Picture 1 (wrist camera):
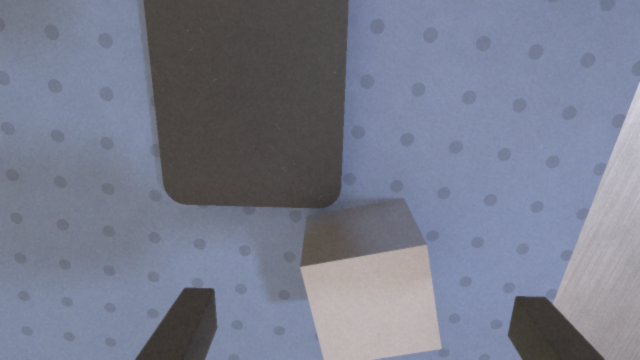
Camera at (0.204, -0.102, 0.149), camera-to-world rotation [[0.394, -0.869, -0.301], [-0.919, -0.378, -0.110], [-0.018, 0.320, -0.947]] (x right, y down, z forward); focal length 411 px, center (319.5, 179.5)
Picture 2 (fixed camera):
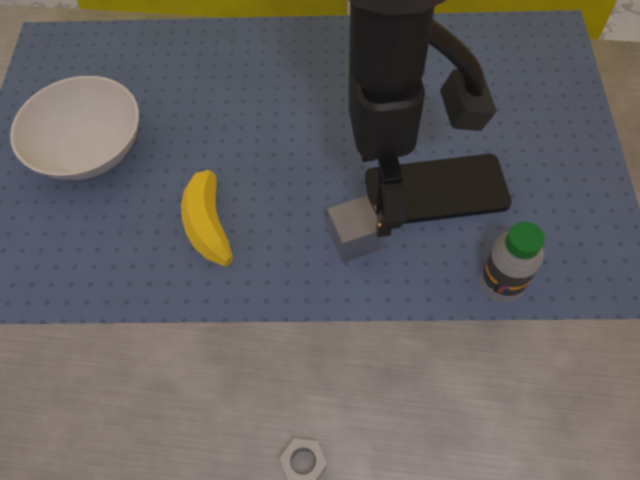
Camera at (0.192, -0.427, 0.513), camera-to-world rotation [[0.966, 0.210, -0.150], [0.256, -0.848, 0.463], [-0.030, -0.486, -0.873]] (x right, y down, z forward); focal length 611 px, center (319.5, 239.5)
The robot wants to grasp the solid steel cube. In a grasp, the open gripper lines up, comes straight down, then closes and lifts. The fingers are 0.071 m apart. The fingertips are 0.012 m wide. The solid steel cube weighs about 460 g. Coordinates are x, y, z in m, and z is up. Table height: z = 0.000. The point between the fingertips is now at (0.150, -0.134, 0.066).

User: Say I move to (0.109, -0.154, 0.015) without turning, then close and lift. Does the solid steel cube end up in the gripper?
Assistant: No.
